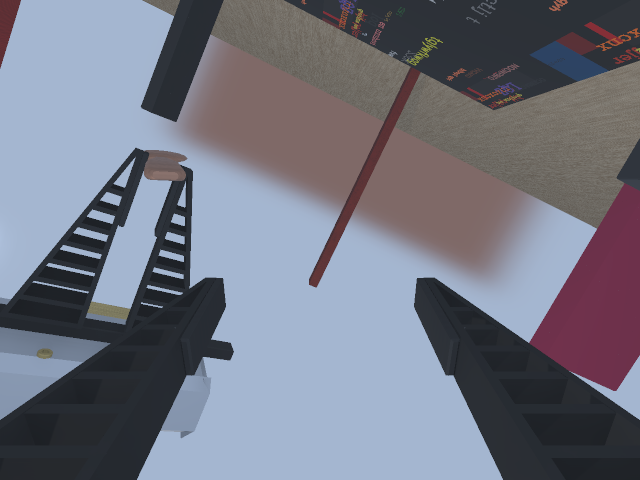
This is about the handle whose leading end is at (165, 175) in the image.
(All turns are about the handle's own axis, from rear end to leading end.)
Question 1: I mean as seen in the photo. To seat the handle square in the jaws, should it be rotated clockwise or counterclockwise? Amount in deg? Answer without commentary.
19° clockwise
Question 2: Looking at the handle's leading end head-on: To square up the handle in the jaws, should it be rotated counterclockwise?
no
